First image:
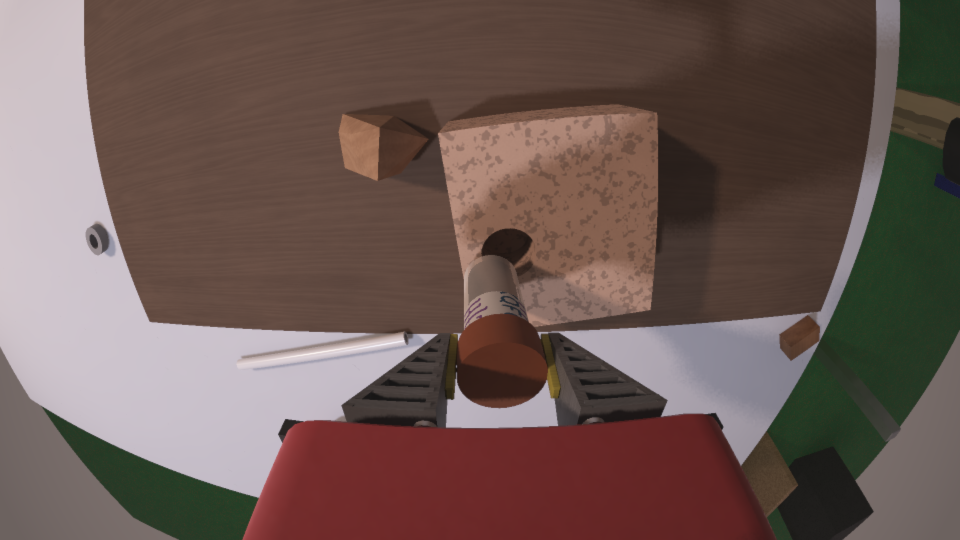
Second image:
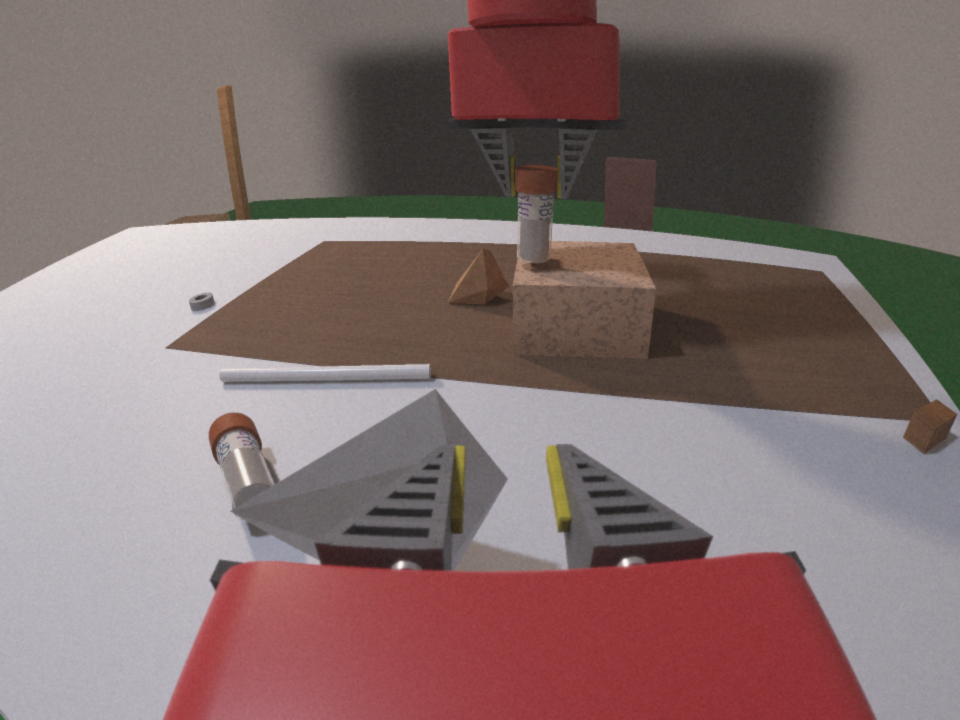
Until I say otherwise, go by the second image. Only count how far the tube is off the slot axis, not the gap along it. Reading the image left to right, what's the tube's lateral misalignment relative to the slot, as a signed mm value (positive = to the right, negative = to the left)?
-8.8 mm
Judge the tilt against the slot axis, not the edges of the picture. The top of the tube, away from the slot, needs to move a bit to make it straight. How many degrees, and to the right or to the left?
2° to the left
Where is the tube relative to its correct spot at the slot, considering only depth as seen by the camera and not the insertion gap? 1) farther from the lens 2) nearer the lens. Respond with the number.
2
